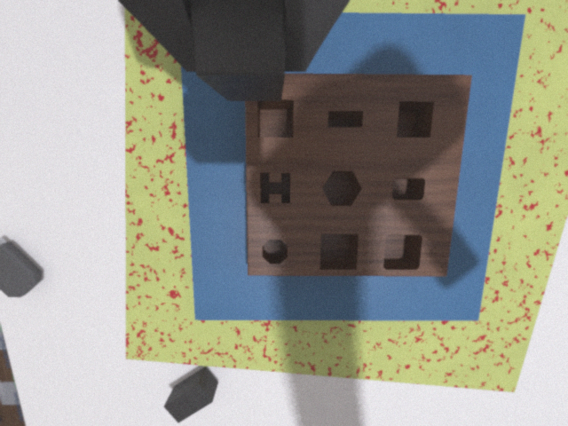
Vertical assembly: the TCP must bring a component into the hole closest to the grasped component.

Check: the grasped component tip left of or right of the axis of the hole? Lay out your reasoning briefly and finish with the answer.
Tip at (253, 70), hole at (275, 118)
Gap along the axis ≈ 66.3 mm
Pushed straight in, it lands at (263, 119)
Its miss has a component of 11.6 px left
Scale that way ≈ 1.48 px/mm
Offset = 11.6 / 1.48 = 7.8 mm
=> Left
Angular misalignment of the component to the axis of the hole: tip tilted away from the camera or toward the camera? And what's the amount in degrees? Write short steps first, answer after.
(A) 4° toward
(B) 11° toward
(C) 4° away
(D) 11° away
If it were straight, the component would be seen about 25° from end-on
It's seen about 14° from end-on
Its back end leans 25 - 14 = 11° toward the camera, so its tip points away from the camera
=> D
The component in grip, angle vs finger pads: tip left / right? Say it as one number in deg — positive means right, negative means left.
-1
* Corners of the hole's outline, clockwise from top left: (257, 99), (293, 99), (293, 137), (257, 137)
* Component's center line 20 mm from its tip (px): (247, 51)
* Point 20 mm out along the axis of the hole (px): (275, 108)
